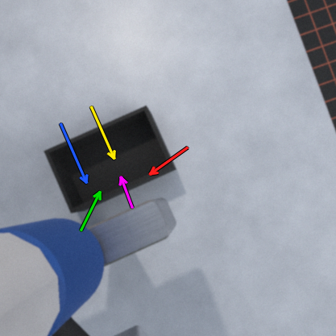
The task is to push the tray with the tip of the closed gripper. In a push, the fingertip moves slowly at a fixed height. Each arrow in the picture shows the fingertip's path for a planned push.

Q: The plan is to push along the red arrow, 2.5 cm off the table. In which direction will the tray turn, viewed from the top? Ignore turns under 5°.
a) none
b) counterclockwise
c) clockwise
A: c

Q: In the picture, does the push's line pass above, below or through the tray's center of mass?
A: Below it

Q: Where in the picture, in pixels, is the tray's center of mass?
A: (114, 161)

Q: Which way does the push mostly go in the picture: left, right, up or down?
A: left

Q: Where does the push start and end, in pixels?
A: From (187, 147) to (150, 173)
